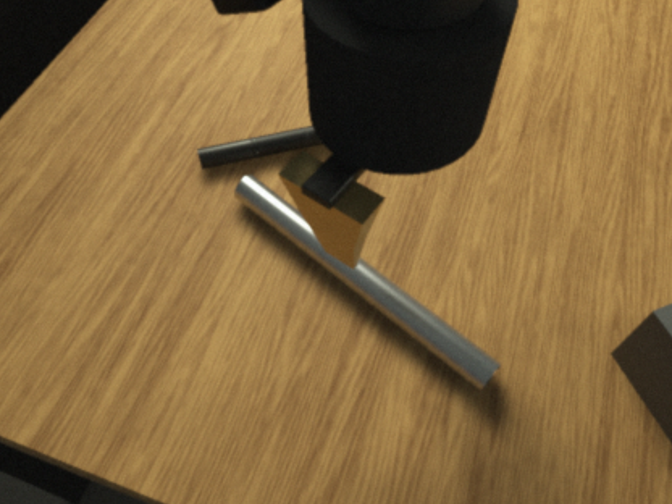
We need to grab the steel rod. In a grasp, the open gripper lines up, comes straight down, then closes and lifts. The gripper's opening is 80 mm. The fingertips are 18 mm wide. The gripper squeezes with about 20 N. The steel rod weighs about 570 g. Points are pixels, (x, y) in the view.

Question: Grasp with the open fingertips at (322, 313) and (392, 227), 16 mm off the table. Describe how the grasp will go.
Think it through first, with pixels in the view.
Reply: Way in: clear.
The fingers overlap it by 4 mm from their tips.
They meet a corner or a slope.
That's too steep for friction to hold.
Answer: It slips out of the fingers as they lift.
